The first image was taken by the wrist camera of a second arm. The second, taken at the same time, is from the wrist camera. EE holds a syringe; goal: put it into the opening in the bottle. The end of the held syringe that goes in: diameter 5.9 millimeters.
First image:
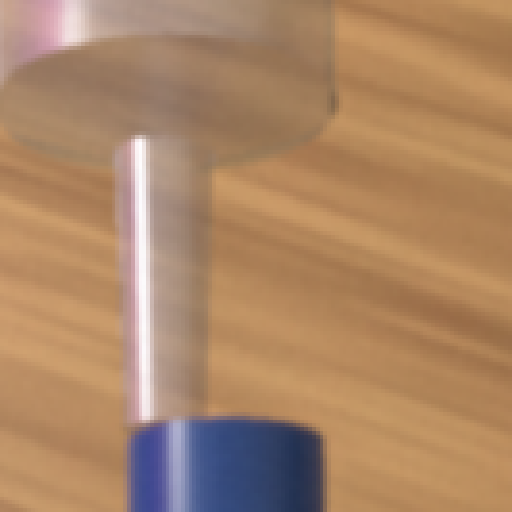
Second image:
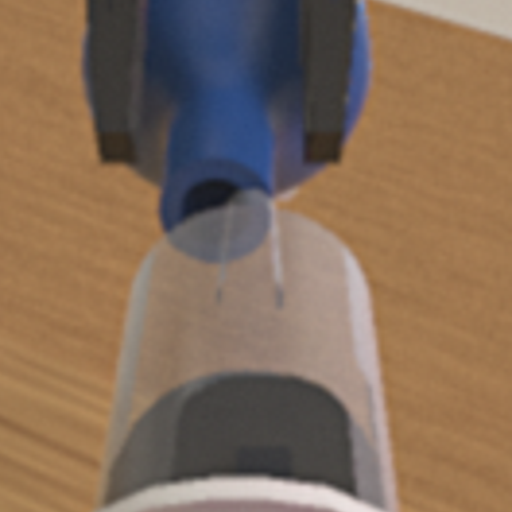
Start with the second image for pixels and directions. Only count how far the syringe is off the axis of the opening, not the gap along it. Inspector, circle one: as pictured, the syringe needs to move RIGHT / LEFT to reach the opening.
Left
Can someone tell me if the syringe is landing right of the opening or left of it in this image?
It's landing right of it.
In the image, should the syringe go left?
Yes
